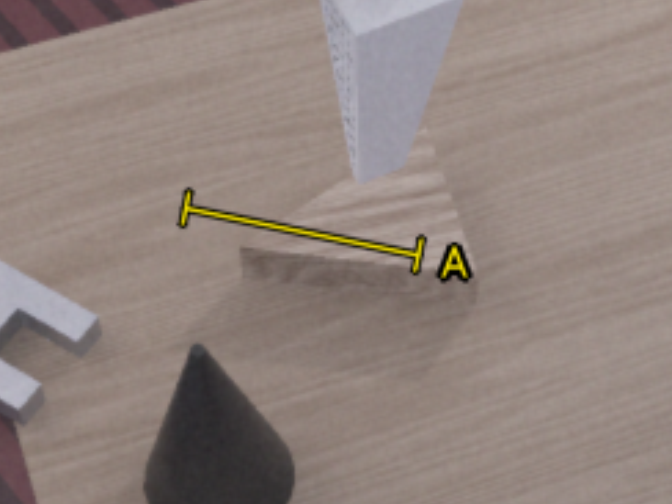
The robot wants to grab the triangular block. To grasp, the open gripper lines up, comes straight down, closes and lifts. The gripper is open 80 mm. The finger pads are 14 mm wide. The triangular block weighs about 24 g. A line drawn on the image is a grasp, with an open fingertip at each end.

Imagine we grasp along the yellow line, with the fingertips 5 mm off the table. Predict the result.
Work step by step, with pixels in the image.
Open fingertips: (185, 208) and (418, 255)
Way in: a finger hits the triangular block at (414, 249).
Answer: A finger hits the triangular block on the way in.
